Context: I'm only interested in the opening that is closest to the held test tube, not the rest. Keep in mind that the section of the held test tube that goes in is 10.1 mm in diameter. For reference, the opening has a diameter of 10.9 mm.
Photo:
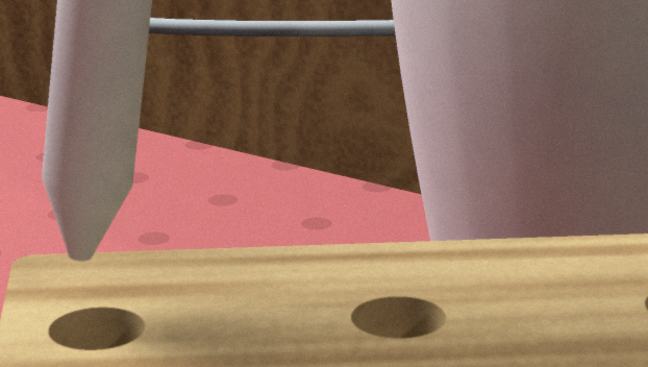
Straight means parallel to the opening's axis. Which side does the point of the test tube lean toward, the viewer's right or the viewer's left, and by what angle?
The viewer's left, 8.5°

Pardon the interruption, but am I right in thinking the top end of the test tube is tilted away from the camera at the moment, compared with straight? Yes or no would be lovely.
Yes

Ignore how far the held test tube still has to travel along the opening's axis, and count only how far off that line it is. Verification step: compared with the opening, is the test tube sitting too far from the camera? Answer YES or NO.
YES

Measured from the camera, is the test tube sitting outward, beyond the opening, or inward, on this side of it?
Outward

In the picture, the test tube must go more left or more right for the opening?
More right
